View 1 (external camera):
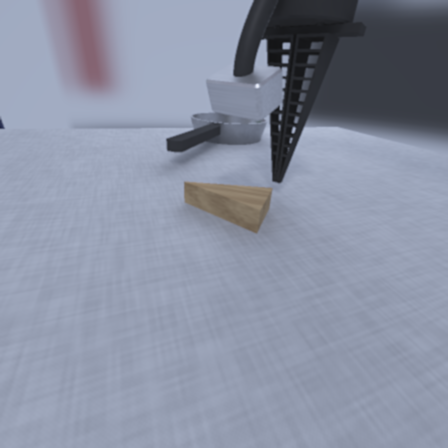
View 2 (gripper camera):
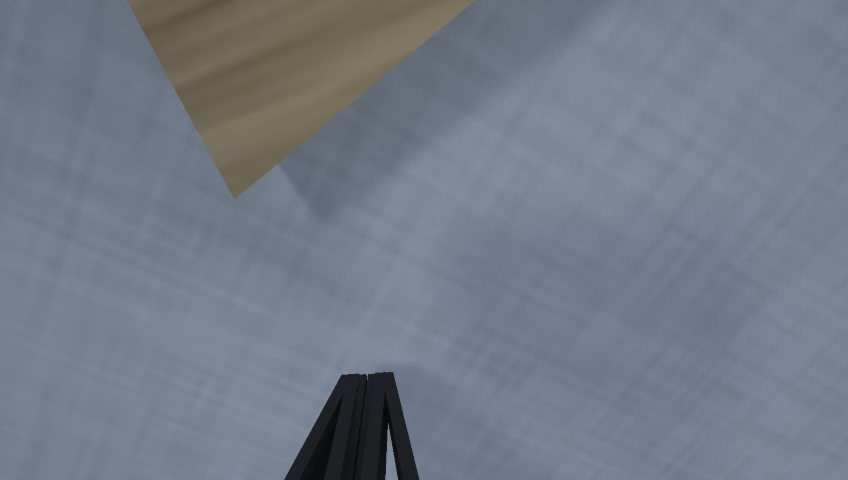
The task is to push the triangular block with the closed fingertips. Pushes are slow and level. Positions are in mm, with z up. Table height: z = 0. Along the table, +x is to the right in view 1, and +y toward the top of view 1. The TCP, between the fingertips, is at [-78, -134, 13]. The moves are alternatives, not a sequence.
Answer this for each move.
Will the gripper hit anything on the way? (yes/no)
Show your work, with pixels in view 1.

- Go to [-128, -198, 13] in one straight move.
Path of the gripper's tip: [277, 181] to [229, 207]
Height above the table: 13 mm to 13 mm
After 38 mm, a finger hits the triangular block at [262, 187].
Answer: yes

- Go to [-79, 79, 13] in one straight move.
Path of the gripper's tip: [277, 181] to [254, 138]
Height above the table: 13 mm to 13 mm
After 205 mm, a finger hits the pan at [253, 123].
Answer: yes

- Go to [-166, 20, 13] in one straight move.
Path of the gripper's tip: [277, 181] to [201, 142]
Height above the table: 13 mm to 13 mm
After 152 mm, a finger hits the pan at [203, 132].
Answer: yes
